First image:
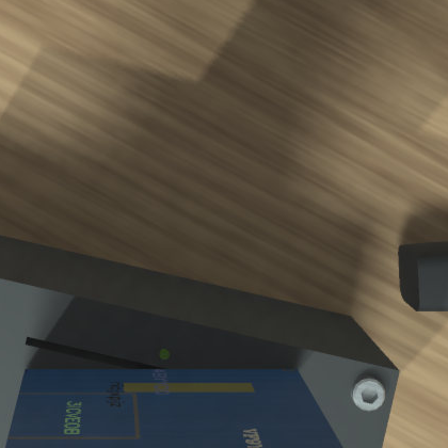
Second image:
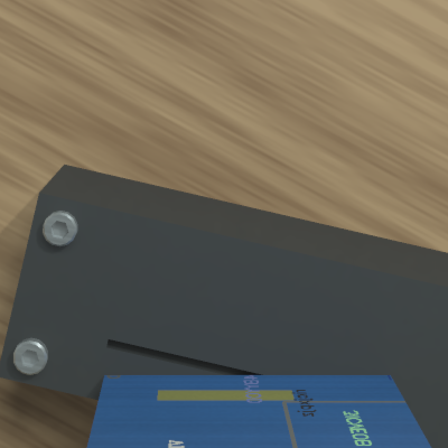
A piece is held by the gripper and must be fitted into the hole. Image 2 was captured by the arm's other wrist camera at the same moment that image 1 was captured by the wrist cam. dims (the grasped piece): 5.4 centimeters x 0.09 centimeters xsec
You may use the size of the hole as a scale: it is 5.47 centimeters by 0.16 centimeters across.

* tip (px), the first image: (161, 370)
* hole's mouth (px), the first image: (160, 371)
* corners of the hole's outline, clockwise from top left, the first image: (30, 337), (291, 397), (290, 405), (28, 345)
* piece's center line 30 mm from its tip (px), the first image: (172, 437)
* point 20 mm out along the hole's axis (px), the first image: (166, 413)
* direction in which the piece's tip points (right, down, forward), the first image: [0.00, 0.00, 1.00]
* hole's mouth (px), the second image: (248, 375)
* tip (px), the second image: (247, 377)
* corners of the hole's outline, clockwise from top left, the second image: (111, 339), (386, 403), (384, 411), (109, 348)
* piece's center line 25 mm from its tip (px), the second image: (256, 435)
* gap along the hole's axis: 0 mm
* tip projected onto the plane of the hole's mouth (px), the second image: (247, 377)
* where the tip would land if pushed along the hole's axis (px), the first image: (161, 370)
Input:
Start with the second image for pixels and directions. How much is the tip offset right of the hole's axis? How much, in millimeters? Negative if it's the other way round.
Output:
0
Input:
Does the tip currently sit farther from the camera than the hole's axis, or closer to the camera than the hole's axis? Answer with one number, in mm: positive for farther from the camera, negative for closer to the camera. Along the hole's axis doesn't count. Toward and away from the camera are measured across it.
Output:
0
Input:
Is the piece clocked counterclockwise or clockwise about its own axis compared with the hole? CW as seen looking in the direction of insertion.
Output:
counterclockwise
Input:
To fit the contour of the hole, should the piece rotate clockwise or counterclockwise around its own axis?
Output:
clockwise
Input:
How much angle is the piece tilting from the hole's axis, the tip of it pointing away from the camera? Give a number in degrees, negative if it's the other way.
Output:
0.0
